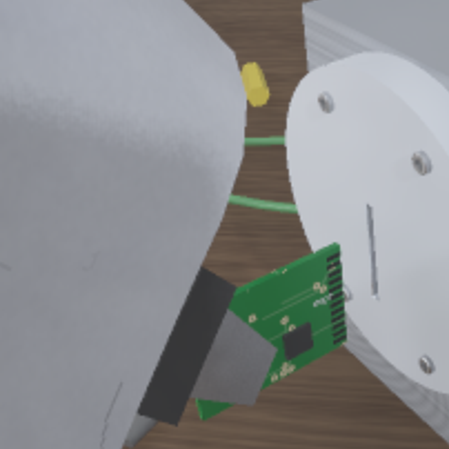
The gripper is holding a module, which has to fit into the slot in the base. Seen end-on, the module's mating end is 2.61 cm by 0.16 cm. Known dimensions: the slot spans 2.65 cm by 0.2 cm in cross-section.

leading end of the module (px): [342, 293]
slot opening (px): [372, 254]
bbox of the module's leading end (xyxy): [336, 241, 348, 341]
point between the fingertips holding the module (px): [232, 363]
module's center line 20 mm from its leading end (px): [266, 333]
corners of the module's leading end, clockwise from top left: [336, 241], [340, 244], [348, 341], [343, 338]
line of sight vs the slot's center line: 64°
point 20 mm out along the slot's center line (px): [296, 291]
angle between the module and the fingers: 51°
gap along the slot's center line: 11.5 mm
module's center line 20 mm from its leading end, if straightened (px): [262, 334]
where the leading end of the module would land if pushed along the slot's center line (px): [384, 271]

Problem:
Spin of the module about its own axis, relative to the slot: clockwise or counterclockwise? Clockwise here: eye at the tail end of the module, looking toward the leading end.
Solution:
counterclockwise

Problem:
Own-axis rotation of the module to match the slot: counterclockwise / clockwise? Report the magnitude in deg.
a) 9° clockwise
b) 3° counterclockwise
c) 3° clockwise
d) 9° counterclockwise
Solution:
c

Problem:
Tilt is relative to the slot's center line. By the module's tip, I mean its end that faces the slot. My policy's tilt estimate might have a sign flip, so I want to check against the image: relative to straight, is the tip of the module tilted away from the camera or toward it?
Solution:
The tip is tilted away from the camera.

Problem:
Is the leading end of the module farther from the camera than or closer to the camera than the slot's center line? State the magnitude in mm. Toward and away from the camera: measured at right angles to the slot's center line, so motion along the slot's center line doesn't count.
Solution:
closer, 1.6 mm

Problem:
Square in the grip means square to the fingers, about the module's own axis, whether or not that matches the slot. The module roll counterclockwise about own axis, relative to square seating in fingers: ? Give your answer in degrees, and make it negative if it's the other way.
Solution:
-4
